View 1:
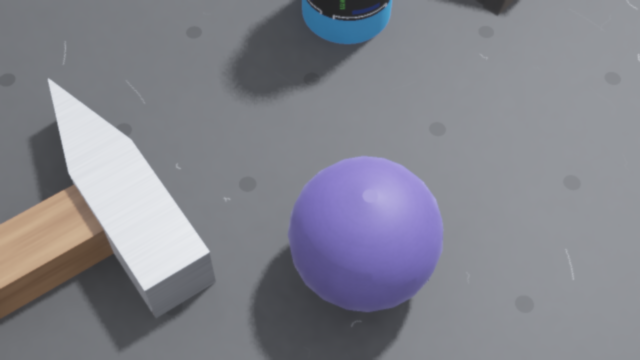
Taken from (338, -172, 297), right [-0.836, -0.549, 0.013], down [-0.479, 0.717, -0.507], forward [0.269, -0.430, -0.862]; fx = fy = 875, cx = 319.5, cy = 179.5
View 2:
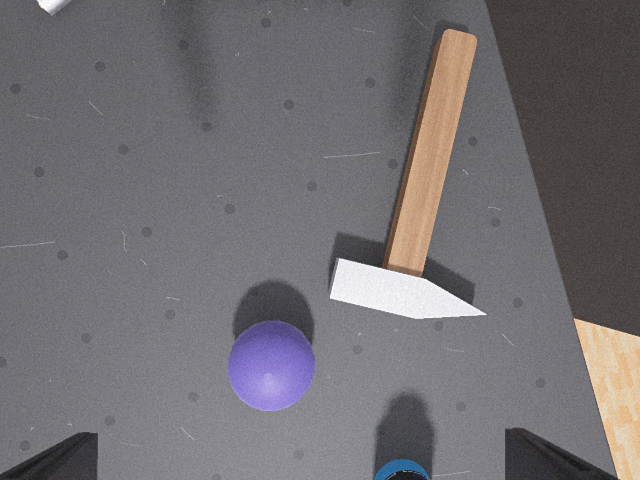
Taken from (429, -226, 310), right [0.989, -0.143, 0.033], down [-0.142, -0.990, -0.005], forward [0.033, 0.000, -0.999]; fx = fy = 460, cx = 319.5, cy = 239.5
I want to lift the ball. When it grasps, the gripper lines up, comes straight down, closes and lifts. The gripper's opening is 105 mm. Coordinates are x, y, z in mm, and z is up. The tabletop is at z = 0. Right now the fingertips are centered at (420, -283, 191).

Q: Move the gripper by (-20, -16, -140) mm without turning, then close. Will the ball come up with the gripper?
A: No.

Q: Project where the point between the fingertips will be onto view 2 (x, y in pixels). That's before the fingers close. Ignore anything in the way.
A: (273, 376)

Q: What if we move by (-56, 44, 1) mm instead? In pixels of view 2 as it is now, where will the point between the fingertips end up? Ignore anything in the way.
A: (59, 328)

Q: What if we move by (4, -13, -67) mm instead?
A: (318, 415)
